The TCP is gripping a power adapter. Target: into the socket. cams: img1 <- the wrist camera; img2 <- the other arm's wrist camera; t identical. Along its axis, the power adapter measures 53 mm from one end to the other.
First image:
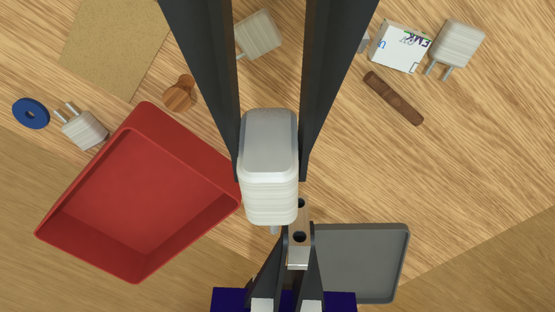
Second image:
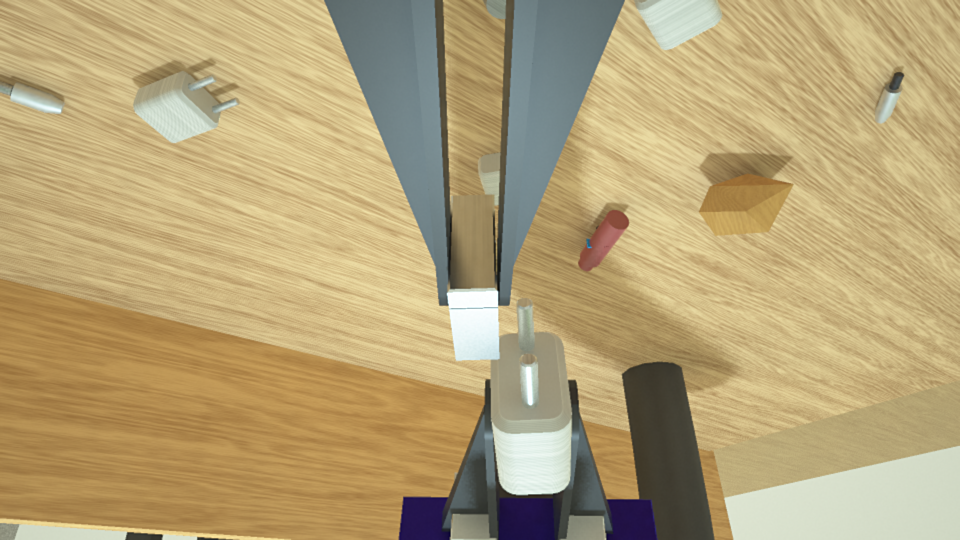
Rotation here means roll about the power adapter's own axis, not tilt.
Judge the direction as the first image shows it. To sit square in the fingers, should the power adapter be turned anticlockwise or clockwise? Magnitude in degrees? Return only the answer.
2 deg anticlockwise
